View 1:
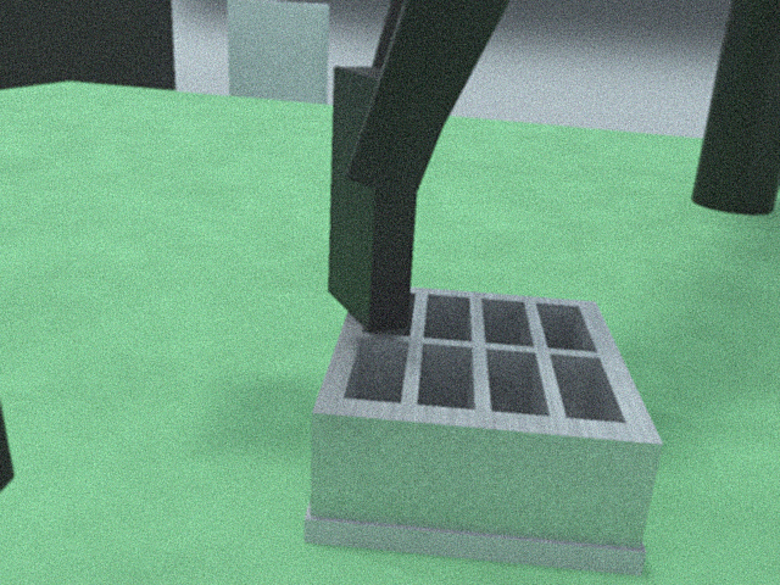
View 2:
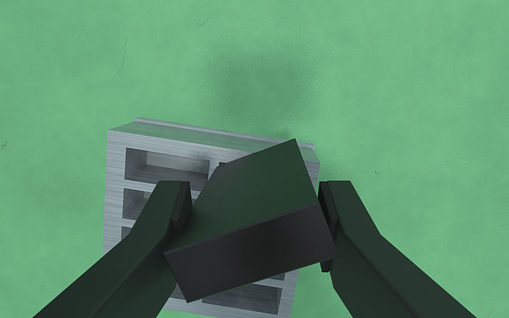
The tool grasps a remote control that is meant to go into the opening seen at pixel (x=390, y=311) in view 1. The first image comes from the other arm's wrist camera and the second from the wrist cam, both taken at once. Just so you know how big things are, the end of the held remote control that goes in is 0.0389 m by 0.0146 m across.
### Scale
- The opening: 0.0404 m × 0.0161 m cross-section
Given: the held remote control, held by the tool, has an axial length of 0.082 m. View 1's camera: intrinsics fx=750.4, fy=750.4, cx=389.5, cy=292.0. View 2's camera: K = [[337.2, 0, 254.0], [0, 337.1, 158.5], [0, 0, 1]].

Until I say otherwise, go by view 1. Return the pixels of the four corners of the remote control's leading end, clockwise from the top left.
[329, 292], [363, 289], [406, 327], [369, 332]
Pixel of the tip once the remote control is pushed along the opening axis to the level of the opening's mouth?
[365, 309]
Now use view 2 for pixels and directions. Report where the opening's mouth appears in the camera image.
[258, 184]
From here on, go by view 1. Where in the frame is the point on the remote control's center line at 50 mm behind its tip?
[372, 170]
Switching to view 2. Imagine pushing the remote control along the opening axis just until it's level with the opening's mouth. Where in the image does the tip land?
[260, 166]
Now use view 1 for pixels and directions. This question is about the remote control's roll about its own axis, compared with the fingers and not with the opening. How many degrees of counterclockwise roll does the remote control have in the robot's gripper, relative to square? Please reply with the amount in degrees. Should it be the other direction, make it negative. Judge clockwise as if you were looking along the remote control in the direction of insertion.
21
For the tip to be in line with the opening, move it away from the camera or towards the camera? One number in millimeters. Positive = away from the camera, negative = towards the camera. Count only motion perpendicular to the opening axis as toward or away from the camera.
0
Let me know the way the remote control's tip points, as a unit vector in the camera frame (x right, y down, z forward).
[-0.05, 0.93, 0.36]
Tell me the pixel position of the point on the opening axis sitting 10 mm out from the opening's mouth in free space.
[392, 285]
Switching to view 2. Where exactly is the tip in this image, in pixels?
[260, 166]
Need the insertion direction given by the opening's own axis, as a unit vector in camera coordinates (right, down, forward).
[0.05, -0.23, 0.97]
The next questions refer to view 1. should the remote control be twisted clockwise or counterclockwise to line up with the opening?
clockwise
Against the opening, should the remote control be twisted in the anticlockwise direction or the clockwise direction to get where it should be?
clockwise
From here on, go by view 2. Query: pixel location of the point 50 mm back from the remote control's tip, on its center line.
[255, 205]
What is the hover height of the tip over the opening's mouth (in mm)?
0 mm
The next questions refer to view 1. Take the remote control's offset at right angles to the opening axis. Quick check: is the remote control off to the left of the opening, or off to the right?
It's off to the left.
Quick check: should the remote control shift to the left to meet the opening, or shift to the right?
It should shift to the right.
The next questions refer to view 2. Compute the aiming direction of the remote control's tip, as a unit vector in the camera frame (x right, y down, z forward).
[0.05, -0.23, 0.97]
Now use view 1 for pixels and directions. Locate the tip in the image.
[365, 309]
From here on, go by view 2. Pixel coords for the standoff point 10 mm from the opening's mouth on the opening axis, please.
[258, 191]
